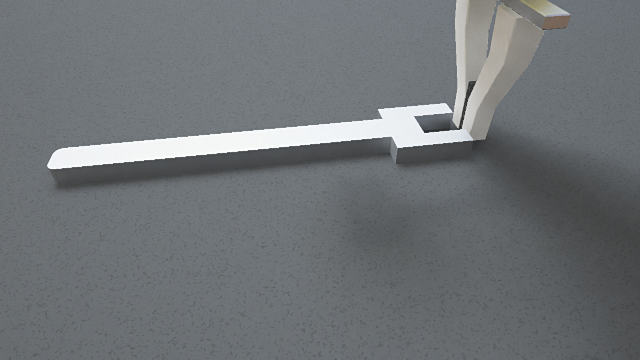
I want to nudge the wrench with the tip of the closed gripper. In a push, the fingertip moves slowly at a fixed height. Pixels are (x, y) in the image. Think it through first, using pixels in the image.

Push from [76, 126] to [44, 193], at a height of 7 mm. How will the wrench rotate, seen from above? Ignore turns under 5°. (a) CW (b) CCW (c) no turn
Center of mass: [284, 145]
Looking along the push, its line passes 120 mm right of the center of mass.
Pushing on the right turns it counterclockwise.
Answer: b
